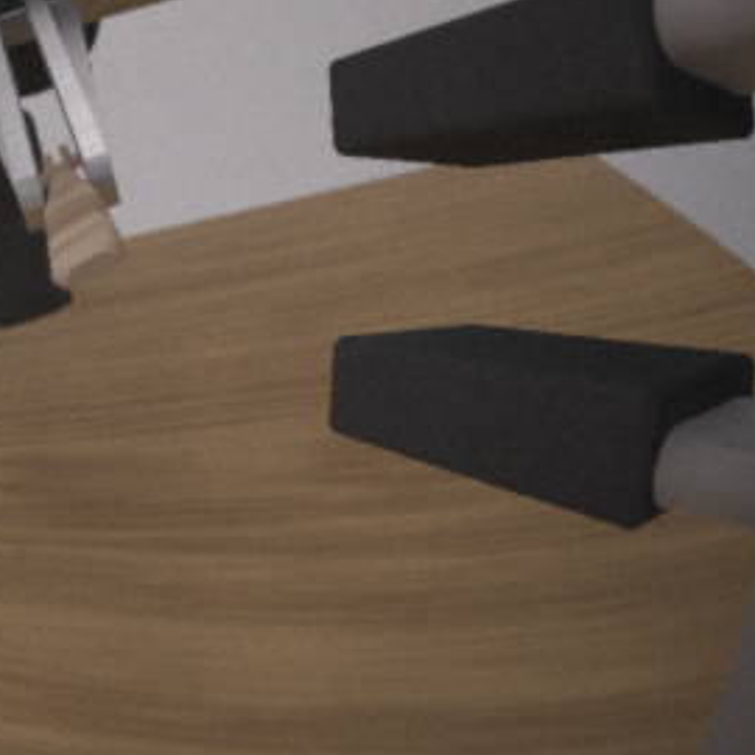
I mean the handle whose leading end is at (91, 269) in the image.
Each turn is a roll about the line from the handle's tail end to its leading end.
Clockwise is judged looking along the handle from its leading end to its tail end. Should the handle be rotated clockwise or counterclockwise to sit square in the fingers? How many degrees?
Clockwise, 15°

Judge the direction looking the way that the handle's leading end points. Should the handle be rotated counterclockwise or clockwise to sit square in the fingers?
Counterclockwise

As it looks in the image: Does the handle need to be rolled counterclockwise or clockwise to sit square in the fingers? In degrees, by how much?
Clockwise, 15°

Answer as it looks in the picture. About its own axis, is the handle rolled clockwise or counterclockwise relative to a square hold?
Counterclockwise
